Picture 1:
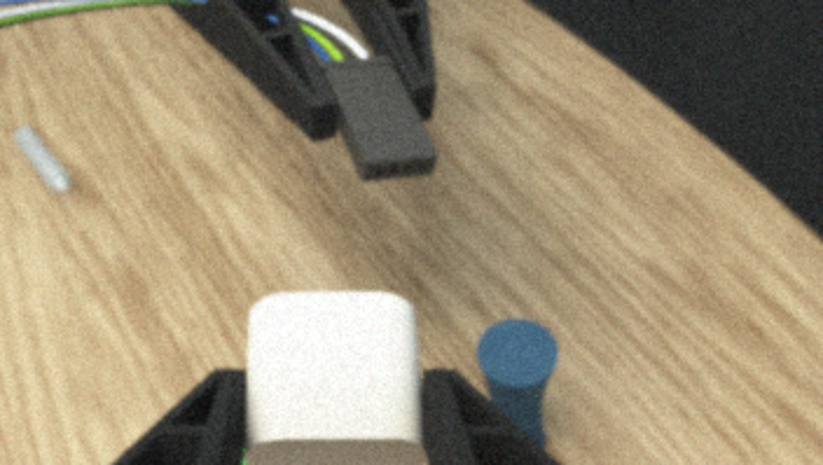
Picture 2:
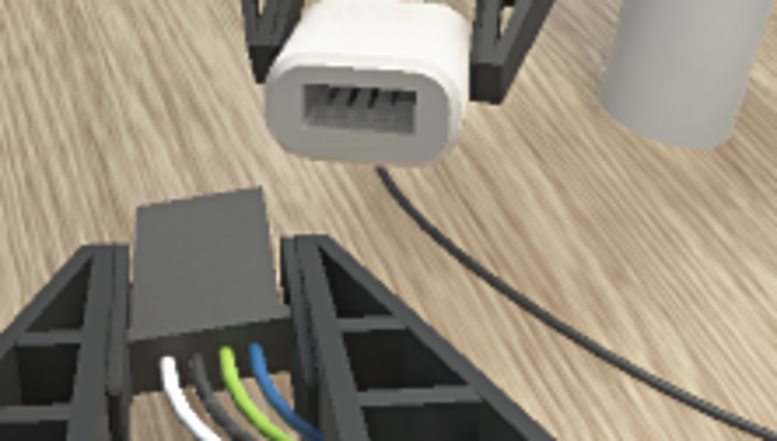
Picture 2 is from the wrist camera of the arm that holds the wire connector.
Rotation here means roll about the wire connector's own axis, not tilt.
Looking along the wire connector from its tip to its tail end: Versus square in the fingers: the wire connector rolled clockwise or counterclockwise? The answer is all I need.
clockwise
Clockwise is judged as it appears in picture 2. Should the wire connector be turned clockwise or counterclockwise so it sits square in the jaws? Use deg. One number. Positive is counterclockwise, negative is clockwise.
-7
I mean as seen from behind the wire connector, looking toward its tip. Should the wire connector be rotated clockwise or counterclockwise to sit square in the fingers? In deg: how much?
7 degrees clockwise
